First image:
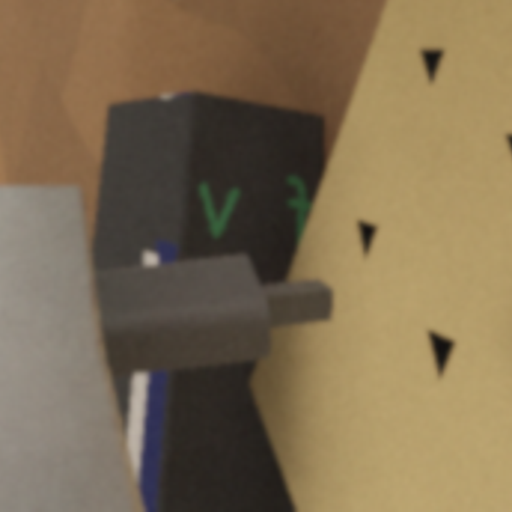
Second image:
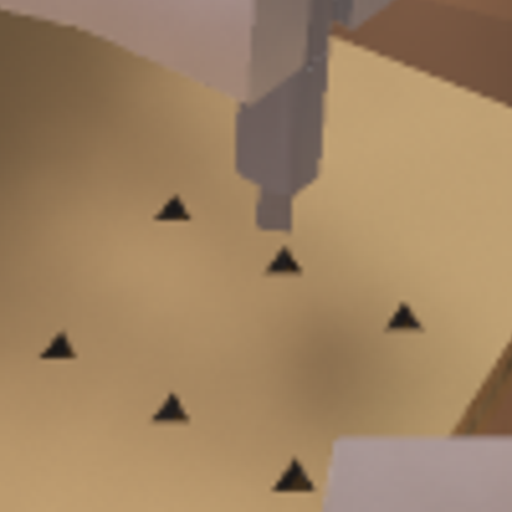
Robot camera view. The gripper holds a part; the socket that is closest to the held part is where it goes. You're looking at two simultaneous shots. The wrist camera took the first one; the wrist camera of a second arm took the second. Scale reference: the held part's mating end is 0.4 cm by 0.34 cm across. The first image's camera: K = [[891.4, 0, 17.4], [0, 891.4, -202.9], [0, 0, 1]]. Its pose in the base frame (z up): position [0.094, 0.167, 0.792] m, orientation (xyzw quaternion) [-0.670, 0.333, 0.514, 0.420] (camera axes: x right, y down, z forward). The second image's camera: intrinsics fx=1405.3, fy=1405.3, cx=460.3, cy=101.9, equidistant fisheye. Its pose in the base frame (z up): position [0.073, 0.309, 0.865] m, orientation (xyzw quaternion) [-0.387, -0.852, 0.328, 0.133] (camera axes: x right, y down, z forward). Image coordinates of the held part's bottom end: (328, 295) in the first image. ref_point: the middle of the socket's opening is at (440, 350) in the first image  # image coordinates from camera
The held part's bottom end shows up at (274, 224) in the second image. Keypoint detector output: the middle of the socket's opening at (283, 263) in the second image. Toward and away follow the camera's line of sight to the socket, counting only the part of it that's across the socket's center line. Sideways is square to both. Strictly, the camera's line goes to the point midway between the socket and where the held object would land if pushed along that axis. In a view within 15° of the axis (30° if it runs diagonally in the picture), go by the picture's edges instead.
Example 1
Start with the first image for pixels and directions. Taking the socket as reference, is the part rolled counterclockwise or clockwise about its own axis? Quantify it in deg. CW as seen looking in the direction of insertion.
Unclear from this view: somewhere between 17° clockwise and 12° counterclockwise. I'd look again from closer, or from another side.

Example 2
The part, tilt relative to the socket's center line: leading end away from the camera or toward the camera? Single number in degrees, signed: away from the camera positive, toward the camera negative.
-11

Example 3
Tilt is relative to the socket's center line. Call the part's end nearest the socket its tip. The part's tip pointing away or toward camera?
toward

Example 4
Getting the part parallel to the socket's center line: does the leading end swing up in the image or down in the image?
Down

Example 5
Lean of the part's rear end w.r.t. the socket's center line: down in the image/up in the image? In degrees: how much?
Down, 14°

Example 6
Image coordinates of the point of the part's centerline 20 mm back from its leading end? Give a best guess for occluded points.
(137, 318)

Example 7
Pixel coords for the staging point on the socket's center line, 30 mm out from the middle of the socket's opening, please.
(165, 306)

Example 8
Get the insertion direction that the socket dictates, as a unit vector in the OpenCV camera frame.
[0.97, 0.22, 0.12]

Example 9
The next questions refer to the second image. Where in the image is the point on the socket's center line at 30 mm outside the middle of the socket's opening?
(248, 100)

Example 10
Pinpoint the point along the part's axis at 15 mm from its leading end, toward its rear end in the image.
(280, 114)

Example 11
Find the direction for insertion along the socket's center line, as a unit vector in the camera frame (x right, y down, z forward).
[0.03, 0.66, 0.75]

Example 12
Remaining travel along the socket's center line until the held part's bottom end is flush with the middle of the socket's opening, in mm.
12 mm

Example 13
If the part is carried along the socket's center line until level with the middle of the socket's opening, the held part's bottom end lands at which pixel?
(288, 285)

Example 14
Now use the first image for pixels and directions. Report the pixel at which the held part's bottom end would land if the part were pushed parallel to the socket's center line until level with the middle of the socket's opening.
(436, 313)

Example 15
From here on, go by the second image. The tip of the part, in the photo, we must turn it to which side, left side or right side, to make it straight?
right

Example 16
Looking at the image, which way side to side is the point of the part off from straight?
Left
